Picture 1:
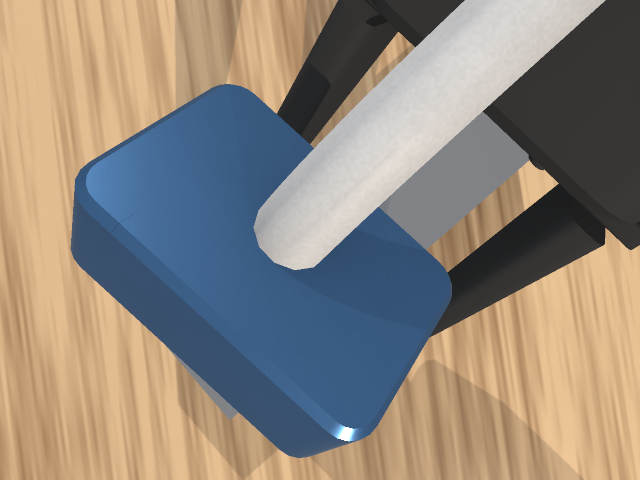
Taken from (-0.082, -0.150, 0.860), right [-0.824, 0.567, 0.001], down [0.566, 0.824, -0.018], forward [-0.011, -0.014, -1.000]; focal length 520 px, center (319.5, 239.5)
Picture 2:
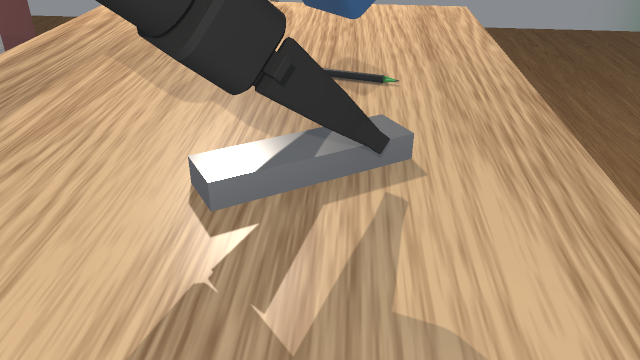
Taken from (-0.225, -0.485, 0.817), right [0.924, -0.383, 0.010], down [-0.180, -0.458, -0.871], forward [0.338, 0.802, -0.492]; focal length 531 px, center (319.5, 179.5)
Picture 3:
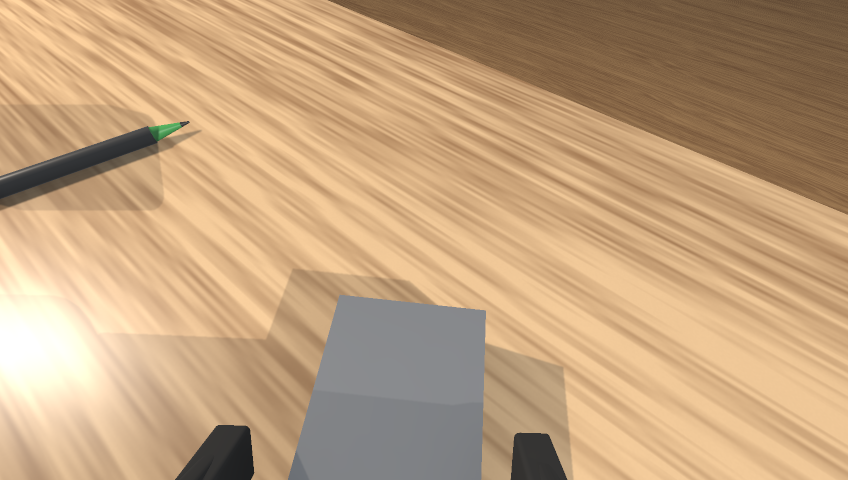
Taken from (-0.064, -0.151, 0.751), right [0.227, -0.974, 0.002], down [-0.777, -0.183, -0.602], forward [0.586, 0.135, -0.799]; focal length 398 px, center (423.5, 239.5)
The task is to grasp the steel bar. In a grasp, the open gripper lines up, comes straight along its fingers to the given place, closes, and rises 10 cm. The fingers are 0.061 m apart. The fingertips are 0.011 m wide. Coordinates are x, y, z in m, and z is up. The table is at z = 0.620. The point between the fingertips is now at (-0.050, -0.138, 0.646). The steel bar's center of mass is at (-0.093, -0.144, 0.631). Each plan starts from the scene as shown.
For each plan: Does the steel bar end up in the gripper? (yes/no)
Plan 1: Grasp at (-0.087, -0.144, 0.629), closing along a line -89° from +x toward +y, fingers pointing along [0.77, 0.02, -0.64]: yes
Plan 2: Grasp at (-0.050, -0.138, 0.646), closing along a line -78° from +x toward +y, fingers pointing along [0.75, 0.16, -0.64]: no
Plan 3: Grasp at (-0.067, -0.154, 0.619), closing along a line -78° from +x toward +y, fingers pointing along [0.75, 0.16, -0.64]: no
